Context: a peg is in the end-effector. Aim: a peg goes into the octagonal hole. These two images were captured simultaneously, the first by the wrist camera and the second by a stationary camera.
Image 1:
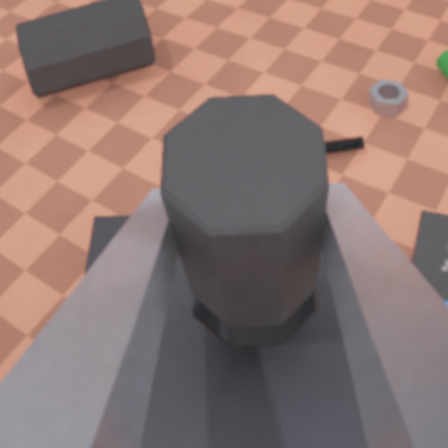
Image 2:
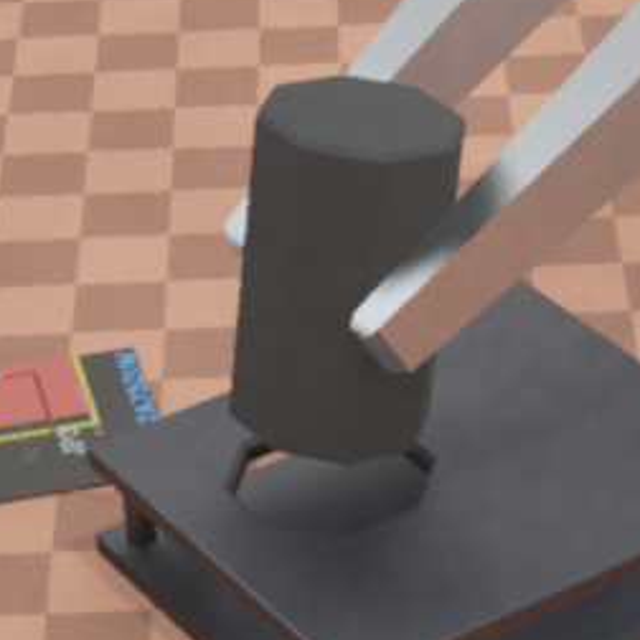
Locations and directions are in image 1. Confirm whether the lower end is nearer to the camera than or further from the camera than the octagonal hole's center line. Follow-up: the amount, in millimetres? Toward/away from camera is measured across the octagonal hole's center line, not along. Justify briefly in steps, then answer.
Image 1: lower end at [253, 270], octagonal hole at [255, 291]
Image 2: lower end at [328, 418], octagonal hole at [330, 472]
Let g be the gap along the axis, d the offset away from image 1's camera, and s the offset to the right in image 1
s ≈ 0.0 mm
In image 1 it looks 5.2 mm out along the axis: 0.52 g + 0.85 d = 5.2
In image 2 it looks 8.3 mm out along the axis: 0.82 g - 0.33 d + 0.46 s = 8.3
Solving: g = 10.1 mm, d = -0.1 mm
=> nearer, 0.1 mm
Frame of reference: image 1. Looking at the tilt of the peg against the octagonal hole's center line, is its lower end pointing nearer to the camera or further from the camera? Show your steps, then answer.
If it were straight, the peg would be seen about 33° from end-on
It's seen about 23° from end-on
Its tail end leans 33 - 23 = 10° nearer to the camera, so its lower end points further from the camera
=> further
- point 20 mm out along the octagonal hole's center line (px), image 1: [251, 246]
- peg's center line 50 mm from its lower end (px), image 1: [243, 157]
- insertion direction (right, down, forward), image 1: [0.07, 0.75, 0.66]
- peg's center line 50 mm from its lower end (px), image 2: [362, 113]
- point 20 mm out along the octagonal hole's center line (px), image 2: [325, 364]
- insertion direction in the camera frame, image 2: [0.03, 0.78, 0.63]
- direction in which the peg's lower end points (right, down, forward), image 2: [-0.11, 0.84, 0.54]
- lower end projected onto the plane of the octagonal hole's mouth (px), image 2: [331, 472]
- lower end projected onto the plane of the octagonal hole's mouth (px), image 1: [255, 291]
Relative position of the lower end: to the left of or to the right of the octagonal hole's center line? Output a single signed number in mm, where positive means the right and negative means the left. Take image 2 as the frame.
0.1
